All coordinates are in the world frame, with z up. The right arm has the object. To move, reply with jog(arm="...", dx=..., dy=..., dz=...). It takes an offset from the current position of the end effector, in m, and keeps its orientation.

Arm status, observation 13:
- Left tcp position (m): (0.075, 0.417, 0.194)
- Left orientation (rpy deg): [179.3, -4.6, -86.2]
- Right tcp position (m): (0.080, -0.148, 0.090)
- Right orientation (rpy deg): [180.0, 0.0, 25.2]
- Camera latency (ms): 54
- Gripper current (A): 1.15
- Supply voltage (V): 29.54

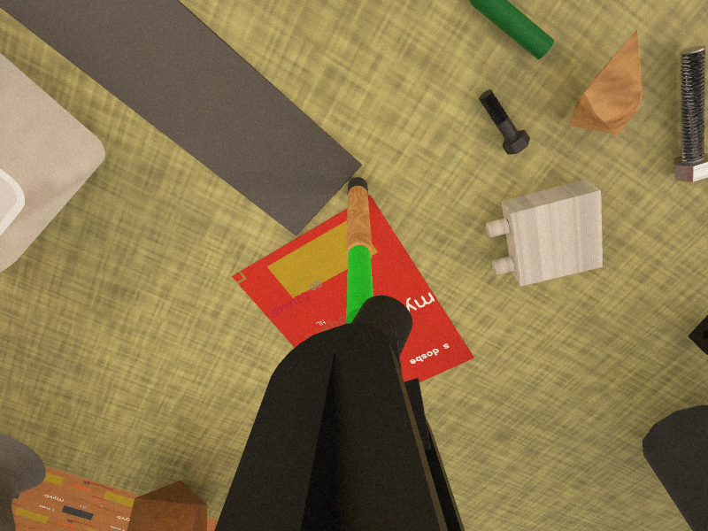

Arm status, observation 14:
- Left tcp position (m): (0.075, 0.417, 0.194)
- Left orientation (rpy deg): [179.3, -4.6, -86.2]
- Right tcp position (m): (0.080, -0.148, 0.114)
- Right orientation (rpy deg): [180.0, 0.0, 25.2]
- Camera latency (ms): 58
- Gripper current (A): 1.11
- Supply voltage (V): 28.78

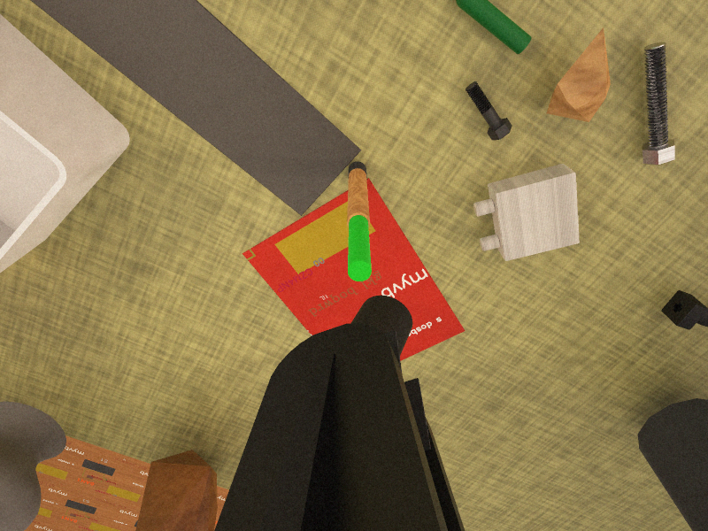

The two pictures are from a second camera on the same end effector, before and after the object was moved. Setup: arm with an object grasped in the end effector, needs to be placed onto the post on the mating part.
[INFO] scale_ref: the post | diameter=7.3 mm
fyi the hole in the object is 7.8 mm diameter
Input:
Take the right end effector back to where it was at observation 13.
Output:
jog(arm="right", dx=0.000, dy=0.000, dz=-0.024)
